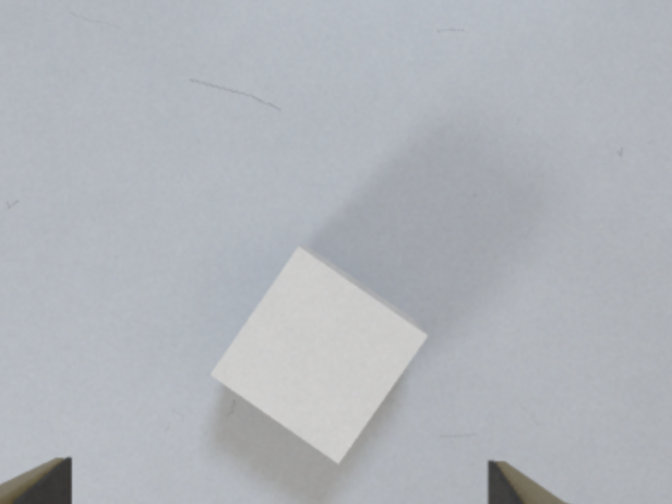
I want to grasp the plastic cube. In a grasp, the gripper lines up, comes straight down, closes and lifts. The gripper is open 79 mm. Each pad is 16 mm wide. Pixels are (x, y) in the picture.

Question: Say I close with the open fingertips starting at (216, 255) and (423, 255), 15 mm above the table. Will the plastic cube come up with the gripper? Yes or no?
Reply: No
